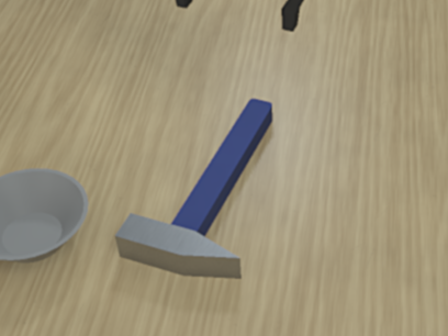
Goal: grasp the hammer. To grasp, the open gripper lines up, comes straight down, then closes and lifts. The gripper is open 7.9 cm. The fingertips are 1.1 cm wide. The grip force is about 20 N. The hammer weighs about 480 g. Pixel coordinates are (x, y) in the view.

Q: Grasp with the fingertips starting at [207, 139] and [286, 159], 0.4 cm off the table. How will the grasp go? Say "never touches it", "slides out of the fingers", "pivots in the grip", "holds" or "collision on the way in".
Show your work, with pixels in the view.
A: Way in: clear.
The fingers overlap it by 1.5 cm from their tips.
Width at the pads: 2.3 cm
Once gripped, the pads press on it head-on.
Weight: about 480 g
Center of mass: [176, 239], 12.7 cm horizontally from the middle of where it's gripped
That's more twist than the pads can resist.
Answer: pivots in the grip
